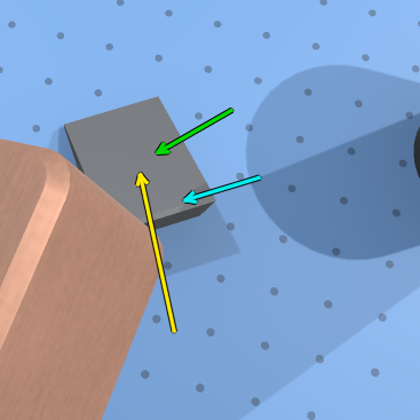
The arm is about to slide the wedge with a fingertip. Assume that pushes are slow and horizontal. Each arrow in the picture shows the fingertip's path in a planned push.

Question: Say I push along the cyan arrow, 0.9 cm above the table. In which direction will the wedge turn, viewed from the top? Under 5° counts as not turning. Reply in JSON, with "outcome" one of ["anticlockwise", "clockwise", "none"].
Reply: {"outcome": "clockwise"}
